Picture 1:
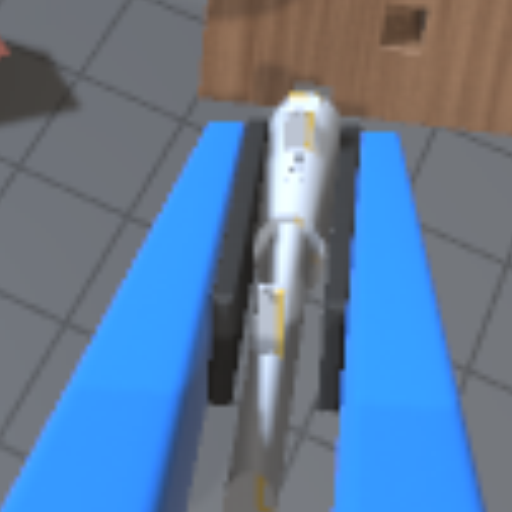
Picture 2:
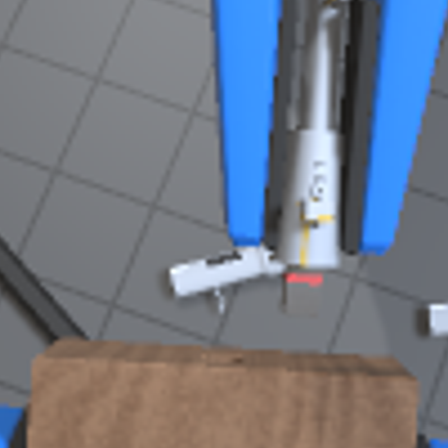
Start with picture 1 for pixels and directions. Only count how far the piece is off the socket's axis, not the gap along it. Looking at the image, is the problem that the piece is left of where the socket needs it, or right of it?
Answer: It's left of it.
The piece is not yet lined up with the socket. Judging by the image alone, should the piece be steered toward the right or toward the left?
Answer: Toward the right
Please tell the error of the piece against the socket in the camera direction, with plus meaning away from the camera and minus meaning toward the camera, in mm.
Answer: +6.4 mm
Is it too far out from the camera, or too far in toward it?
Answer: Too far out from the camera, 6.4 mm.
